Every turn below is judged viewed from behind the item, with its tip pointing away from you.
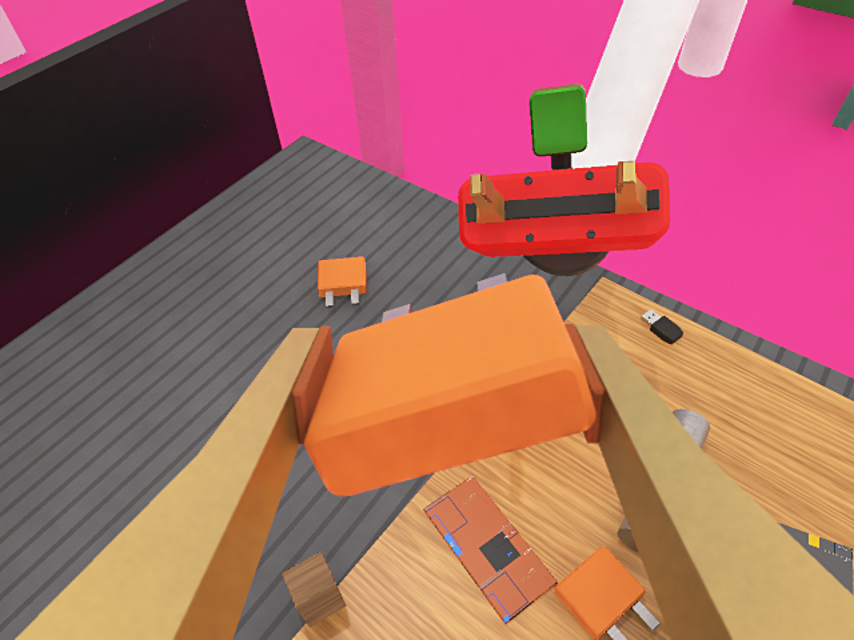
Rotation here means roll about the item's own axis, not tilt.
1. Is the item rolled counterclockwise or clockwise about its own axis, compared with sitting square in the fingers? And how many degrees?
19 degrees counterclockwise
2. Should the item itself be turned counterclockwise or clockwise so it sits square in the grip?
Clockwise
